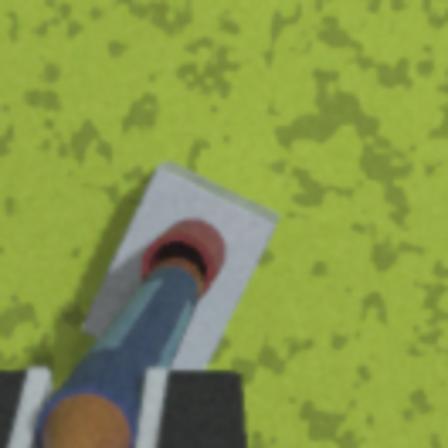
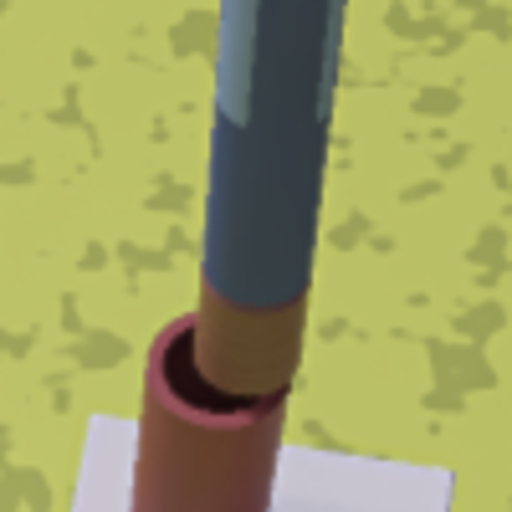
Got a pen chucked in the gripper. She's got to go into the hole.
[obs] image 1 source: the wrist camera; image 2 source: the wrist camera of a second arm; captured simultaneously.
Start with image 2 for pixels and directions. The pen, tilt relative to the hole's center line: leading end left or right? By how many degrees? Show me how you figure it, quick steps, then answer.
Leading end at (247, 361)
30 mm back along its center line: (274, 89)
If it were straight, that would be at (288, 100)
The difference has a component of 15.2 px left
At about 13.55 px/mm, that's 15.2 / 13.55 = 1.1 mm
Its tail end leans asin(1.1 / 30) = 2° that way, so its leading end points right
Final answer: Right, 2°
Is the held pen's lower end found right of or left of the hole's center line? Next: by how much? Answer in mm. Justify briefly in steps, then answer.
Leading end at (247, 361), hole at (219, 367)
Gap along the axis ≈ 0.3 mm
Pushed straight in, it lands at (247, 363)
Its miss has a component of 26.7 px right
Scale that way ≈ 12.04 px/mm
Offset = 26.7 / 12.04 = 2.2 mm
Final answer: Right, 2.2 mm
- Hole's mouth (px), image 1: (177, 269)
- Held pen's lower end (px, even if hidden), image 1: (176, 284)
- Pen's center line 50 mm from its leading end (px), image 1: (146, 335)
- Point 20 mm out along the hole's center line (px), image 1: (161, 288)
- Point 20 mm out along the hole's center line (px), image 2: (243, 201)
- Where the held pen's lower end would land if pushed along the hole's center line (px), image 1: (176, 284)
